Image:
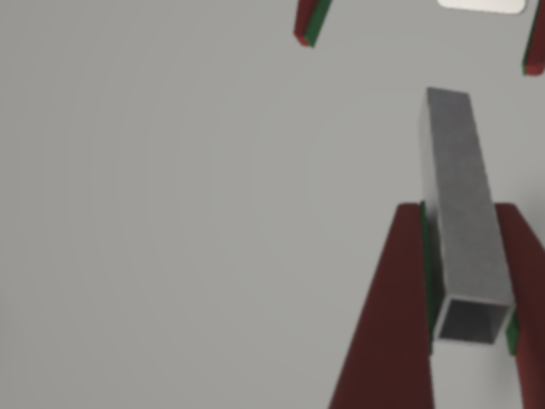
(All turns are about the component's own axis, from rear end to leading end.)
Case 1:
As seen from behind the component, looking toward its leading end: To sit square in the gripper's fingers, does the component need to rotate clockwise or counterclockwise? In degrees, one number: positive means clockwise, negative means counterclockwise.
-10
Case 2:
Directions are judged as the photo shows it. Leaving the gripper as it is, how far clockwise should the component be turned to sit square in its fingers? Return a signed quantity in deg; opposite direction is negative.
-10
